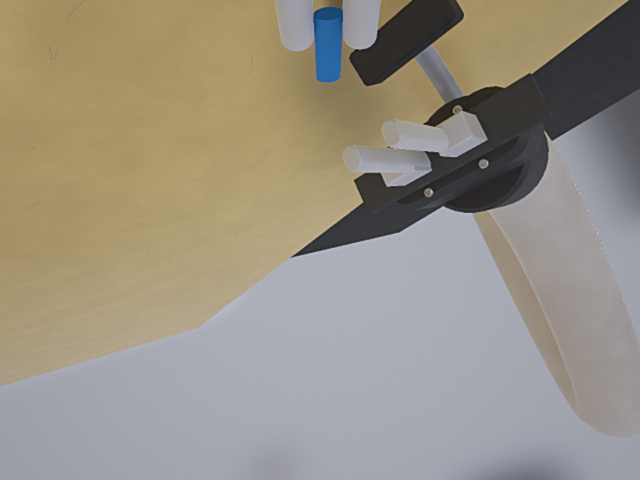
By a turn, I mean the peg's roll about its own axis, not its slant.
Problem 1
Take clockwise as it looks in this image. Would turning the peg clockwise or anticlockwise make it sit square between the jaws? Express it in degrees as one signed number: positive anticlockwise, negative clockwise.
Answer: -5

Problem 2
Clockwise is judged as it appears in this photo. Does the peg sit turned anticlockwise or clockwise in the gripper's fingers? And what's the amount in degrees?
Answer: 5 degrees anticlockwise
